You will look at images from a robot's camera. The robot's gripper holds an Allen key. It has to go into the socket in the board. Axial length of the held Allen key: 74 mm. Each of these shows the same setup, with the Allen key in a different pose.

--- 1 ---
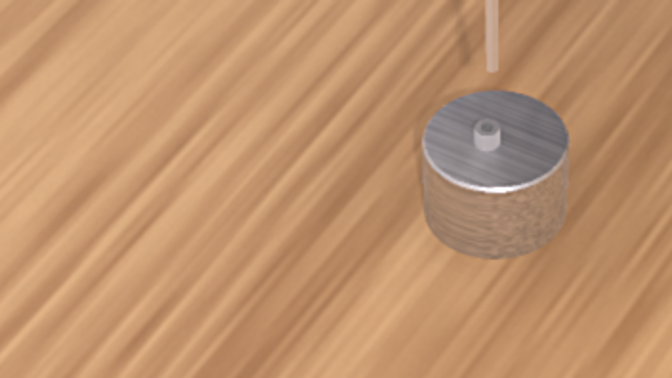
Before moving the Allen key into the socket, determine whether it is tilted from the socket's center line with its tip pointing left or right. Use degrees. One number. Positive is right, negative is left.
0.8
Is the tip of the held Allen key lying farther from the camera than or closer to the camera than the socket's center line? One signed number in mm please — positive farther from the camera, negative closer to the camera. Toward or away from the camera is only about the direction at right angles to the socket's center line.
-0.9
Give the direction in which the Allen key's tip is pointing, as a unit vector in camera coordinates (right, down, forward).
[0.04, 0.68, 0.73]

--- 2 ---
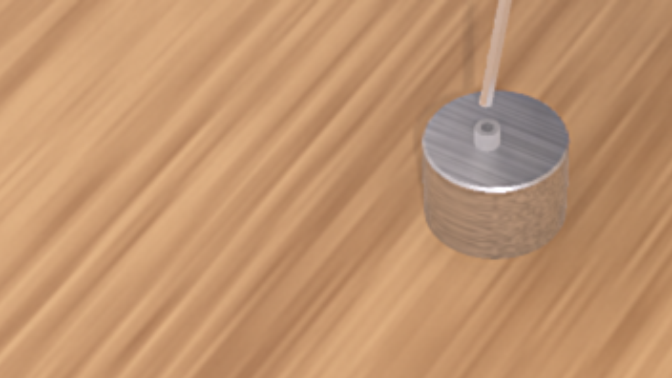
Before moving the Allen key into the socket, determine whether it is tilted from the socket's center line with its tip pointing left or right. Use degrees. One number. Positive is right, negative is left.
-8.8
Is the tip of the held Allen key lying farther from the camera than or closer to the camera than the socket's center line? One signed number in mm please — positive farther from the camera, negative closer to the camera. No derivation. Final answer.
2.6
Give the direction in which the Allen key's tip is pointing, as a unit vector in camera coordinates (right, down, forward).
[-0.13, 0.66, 0.74]

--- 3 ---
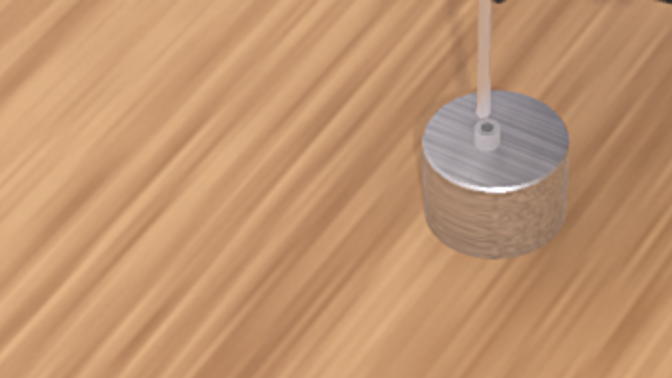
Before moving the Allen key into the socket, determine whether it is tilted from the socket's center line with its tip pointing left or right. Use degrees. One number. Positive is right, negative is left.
-0.9
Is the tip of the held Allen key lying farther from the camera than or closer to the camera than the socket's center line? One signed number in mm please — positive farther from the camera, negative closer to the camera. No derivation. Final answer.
1.0
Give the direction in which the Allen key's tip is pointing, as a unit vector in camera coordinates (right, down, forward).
[0.01, 0.59, 0.81]

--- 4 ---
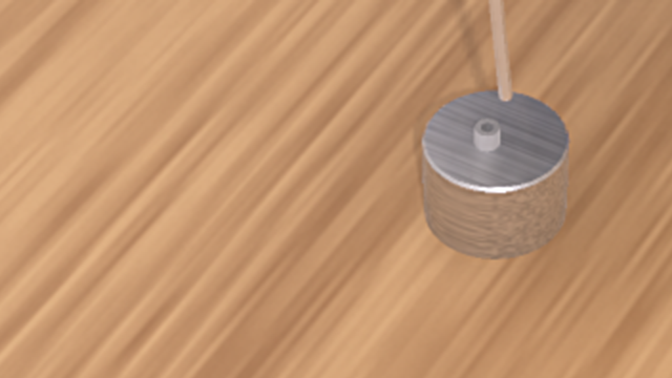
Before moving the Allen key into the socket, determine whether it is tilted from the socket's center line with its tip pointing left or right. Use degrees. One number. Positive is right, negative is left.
5.0
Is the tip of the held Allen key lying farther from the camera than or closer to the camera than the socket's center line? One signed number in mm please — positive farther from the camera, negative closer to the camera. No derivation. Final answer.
-2.5
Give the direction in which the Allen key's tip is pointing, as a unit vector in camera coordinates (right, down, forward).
[0.12, 0.59, 0.80]

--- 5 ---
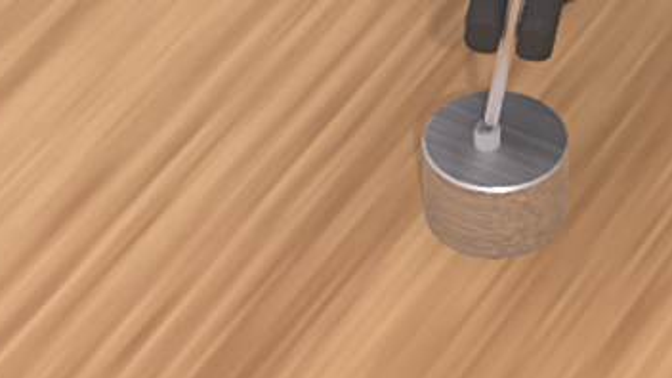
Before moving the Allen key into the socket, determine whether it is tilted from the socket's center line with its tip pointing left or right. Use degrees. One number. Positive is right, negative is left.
-5.3
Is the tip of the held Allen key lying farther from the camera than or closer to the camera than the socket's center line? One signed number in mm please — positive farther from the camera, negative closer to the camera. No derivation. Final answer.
1.2
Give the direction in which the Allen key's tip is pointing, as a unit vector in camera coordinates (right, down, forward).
[-0.06, 0.27, 0.96]

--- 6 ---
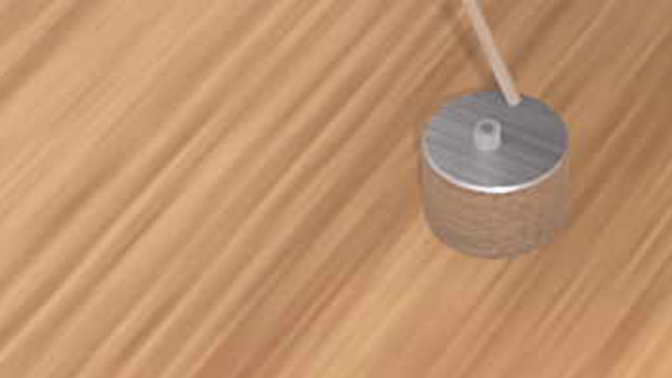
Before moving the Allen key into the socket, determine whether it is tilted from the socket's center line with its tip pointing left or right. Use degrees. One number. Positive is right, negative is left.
23.2
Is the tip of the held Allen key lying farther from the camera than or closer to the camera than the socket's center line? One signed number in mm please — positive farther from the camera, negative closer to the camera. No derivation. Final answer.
6.7
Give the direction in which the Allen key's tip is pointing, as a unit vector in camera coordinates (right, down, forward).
[0.41, 0.73, 0.54]

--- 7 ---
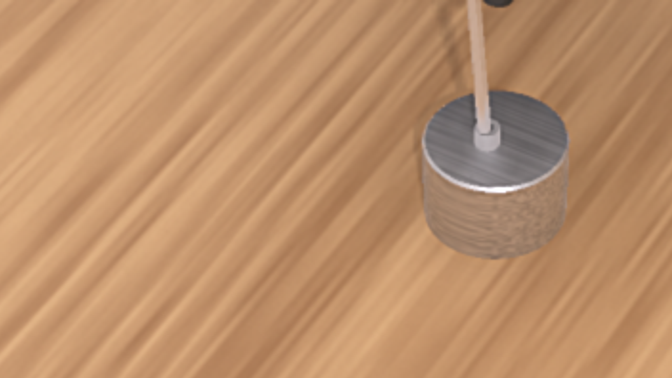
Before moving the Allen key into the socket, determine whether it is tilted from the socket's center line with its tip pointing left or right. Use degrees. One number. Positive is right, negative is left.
3.9
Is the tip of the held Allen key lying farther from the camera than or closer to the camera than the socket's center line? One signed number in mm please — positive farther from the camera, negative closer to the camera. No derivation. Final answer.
-1.3
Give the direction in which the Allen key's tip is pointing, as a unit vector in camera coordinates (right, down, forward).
[0.09, 0.63, 0.77]

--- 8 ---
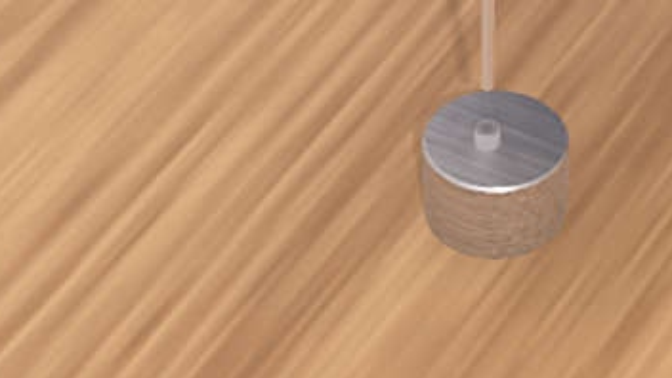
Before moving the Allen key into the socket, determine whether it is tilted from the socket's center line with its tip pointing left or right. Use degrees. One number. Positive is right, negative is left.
0.0
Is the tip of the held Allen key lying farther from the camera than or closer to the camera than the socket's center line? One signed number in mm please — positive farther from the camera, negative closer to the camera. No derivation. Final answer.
0.0
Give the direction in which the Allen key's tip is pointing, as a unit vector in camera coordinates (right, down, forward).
[0.03, 0.60, 0.80]
